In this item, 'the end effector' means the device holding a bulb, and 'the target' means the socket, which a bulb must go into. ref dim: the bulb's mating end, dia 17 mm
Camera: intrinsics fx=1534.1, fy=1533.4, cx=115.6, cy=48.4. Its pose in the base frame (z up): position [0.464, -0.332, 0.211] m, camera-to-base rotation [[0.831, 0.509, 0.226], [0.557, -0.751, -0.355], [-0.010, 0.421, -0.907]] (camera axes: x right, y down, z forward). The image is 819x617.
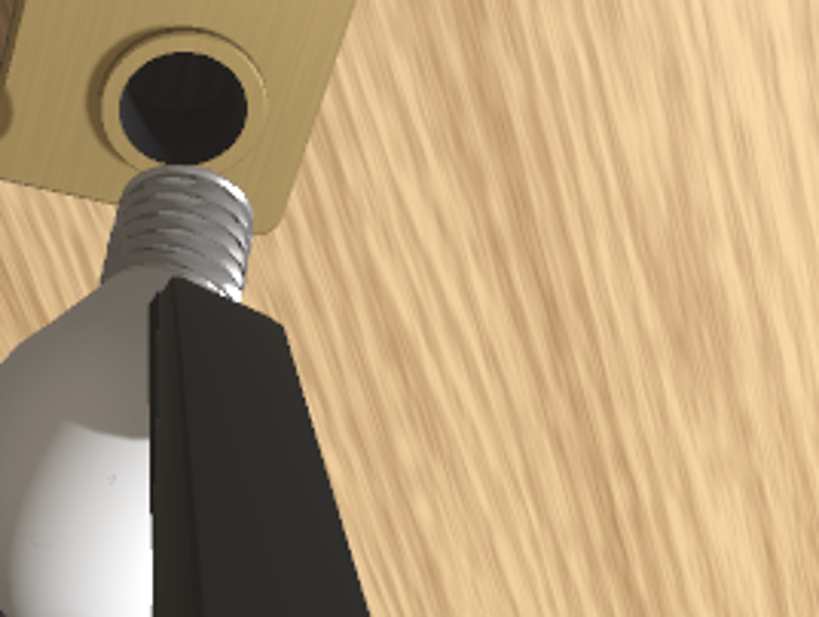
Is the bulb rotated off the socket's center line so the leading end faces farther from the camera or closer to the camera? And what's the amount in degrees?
Closer, 16 degrees
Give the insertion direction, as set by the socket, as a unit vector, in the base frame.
[0.00, 0.00, -1.00]
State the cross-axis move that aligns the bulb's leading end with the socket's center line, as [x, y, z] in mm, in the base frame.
[0.1, 0.2, 0.0]
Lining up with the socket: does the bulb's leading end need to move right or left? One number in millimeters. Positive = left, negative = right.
-0.2
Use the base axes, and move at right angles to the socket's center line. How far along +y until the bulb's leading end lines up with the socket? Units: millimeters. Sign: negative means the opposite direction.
0.2
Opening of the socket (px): (183, 110)
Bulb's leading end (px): (187, 208)
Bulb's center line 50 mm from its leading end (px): (111, 581)
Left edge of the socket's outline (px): (118, 114)
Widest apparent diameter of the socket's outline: 129 px
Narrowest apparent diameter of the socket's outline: 114 px
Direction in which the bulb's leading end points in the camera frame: [0.18, -0.66, 0.73]
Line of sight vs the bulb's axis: 48 degrees
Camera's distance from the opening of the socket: 21.1 cm
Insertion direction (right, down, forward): [0.01, -0.42, 0.91]
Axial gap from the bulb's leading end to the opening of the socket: 26.1 mm
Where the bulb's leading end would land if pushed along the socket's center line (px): (181, 110)
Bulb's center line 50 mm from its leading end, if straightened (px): (204, 486)
